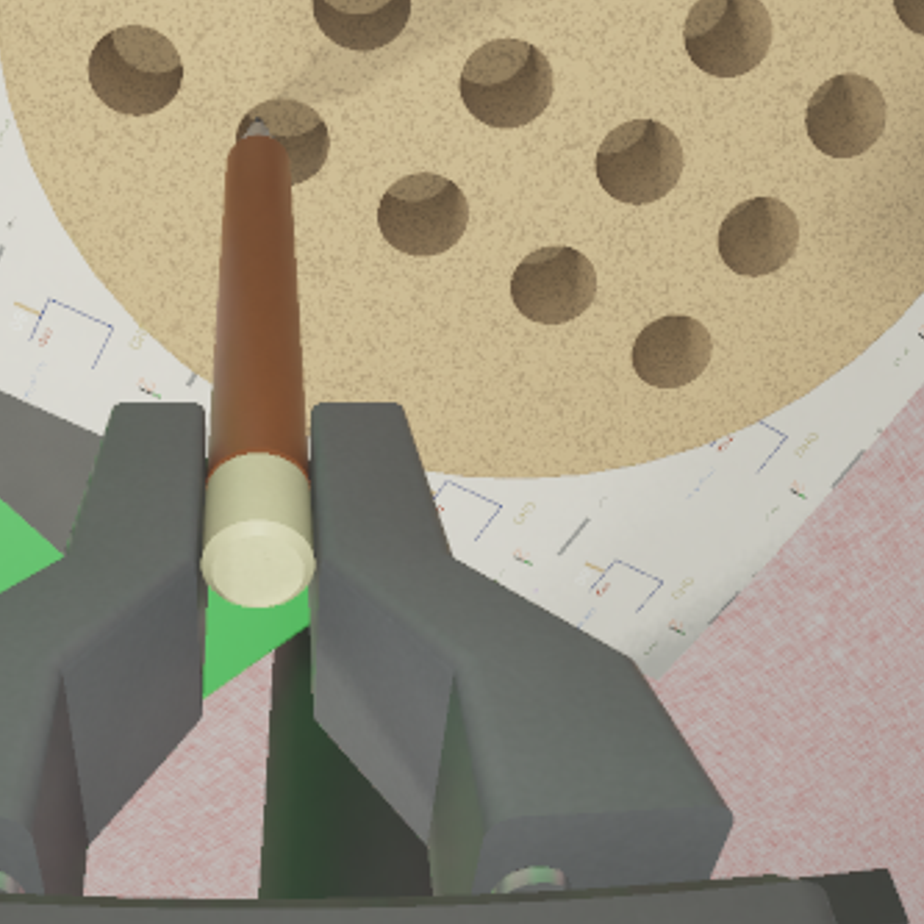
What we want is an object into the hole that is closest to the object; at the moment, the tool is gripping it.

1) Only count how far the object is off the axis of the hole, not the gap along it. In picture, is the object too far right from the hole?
No
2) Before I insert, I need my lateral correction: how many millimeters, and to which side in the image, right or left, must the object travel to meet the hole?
5 mm, right
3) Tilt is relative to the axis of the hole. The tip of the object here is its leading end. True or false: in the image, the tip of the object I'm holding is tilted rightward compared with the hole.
False
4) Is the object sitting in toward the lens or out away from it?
in
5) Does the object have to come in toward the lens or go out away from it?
out
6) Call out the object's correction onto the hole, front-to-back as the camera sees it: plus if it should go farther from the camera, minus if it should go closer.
+4 mm
